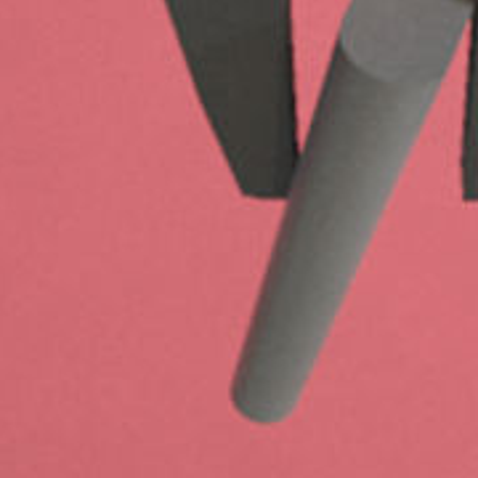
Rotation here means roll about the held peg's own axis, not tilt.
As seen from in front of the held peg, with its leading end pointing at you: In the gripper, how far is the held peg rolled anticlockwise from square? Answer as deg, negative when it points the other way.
18

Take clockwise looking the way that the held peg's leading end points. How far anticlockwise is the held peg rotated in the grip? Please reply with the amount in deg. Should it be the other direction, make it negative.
-18

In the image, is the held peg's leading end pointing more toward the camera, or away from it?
Away
